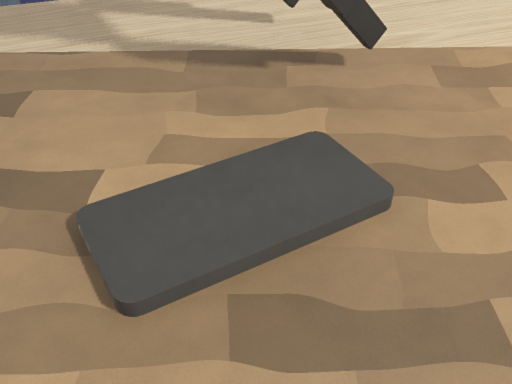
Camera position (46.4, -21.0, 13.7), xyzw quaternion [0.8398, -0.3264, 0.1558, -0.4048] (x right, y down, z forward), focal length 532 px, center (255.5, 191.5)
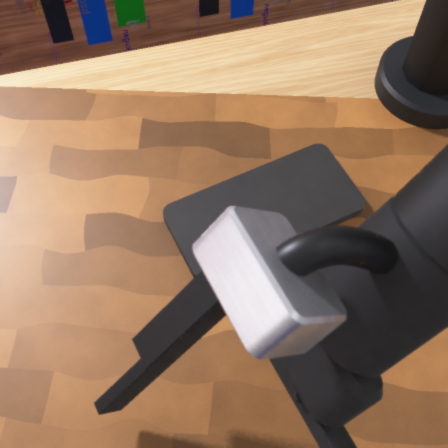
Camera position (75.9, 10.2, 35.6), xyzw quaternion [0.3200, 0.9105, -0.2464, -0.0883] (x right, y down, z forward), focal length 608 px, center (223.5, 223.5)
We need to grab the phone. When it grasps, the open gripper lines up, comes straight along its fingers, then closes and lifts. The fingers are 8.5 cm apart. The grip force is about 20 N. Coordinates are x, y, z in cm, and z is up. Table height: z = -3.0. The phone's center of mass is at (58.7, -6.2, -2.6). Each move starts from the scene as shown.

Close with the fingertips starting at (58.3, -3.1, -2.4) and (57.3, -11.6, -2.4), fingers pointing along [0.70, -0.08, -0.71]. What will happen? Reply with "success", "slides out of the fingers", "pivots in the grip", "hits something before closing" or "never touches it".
hits something before closing

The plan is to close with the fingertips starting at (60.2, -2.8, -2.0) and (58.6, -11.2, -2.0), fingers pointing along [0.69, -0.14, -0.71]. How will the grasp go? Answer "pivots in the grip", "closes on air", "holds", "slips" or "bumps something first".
holds

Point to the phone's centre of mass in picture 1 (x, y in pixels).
(239, 207)

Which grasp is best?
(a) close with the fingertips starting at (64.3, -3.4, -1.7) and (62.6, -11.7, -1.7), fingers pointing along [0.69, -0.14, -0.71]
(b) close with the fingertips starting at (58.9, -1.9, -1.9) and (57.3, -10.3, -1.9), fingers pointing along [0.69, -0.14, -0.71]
(b)

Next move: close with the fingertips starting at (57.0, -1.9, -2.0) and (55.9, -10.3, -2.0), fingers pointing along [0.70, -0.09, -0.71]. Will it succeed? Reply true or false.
true
